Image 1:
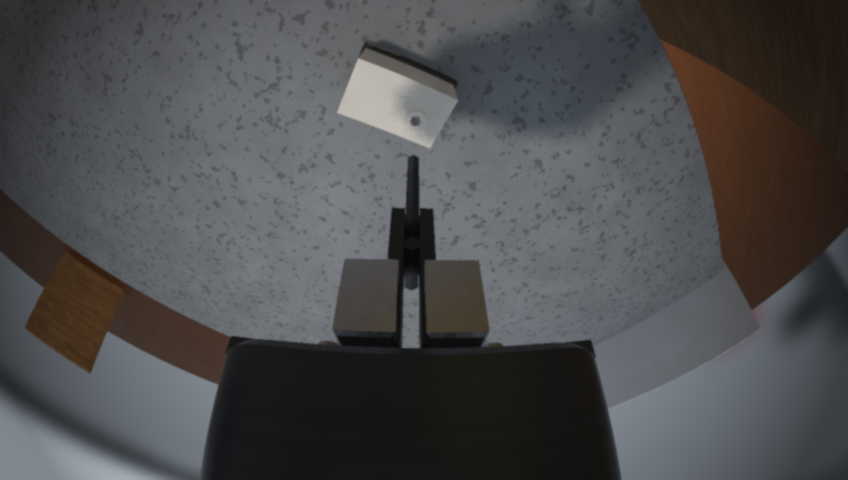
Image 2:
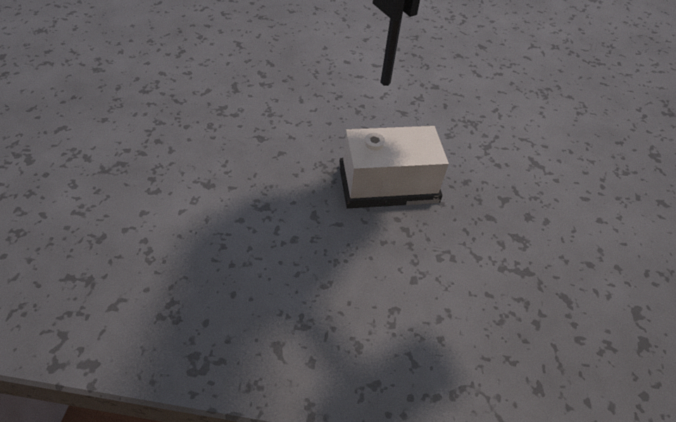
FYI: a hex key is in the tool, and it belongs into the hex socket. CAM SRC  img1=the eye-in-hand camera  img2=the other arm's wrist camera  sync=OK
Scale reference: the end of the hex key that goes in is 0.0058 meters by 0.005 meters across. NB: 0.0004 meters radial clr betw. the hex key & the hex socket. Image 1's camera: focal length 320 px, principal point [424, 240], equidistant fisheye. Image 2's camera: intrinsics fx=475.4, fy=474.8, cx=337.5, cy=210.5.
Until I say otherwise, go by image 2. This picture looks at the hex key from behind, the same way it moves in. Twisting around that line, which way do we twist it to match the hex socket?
Clockwise.

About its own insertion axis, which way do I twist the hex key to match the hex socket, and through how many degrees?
Clockwise, through 24 degrees.

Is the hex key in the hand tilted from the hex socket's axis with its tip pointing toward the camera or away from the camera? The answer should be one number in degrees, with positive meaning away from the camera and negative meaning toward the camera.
0

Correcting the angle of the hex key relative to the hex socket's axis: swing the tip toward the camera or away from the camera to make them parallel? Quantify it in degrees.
0°

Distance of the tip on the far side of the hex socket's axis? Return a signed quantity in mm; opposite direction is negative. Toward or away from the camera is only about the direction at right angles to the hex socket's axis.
0.2

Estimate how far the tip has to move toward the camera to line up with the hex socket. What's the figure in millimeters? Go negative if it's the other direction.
0.2
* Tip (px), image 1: [413, 159]
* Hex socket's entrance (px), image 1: [415, 121]
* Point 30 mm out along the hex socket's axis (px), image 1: [415, 147]
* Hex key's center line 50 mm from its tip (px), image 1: [411, 239]
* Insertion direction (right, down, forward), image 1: [-0.02, -0.72, 0.69]
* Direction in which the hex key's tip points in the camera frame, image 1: [-0.02, -0.72, 0.69]
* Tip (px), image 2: [385, 83]
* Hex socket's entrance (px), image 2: [374, 139]
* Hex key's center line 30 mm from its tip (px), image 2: [393, 33]
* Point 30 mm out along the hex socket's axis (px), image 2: [381, 100]
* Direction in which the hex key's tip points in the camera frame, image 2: [-0.06, 0.63, 0.78]
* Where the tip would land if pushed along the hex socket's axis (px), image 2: [376, 139]
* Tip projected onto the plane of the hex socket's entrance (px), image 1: [414, 120]
